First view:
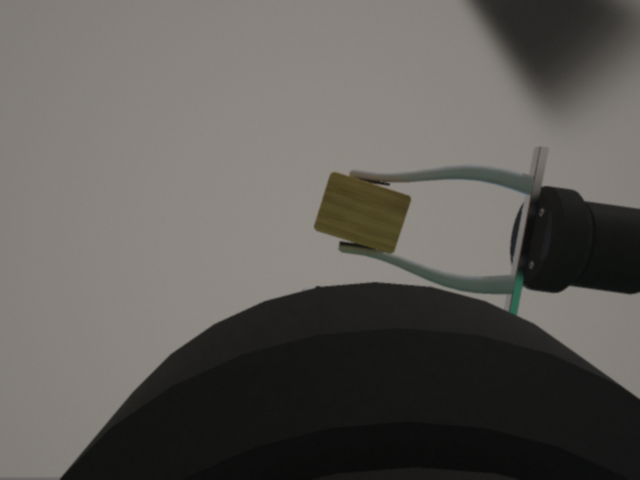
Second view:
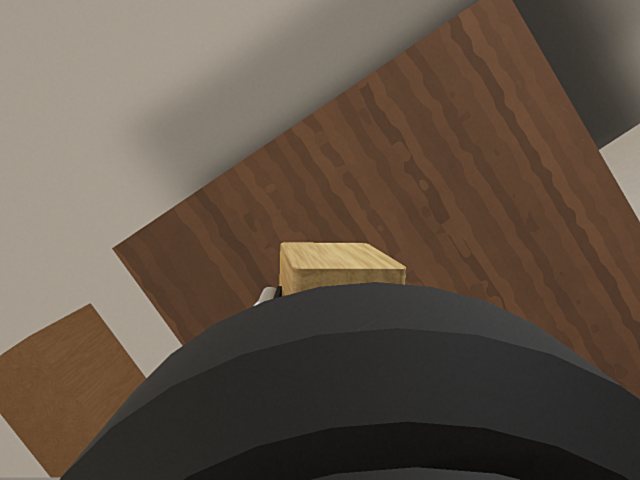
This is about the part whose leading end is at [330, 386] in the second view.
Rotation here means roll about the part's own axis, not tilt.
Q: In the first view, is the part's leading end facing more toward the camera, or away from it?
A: Toward

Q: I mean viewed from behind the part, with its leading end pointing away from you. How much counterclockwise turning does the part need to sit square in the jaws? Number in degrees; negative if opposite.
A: -9

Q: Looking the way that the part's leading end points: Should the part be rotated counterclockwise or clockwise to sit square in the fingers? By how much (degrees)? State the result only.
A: Clockwise, 9 deg

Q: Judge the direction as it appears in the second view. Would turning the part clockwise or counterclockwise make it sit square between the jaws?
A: Clockwise
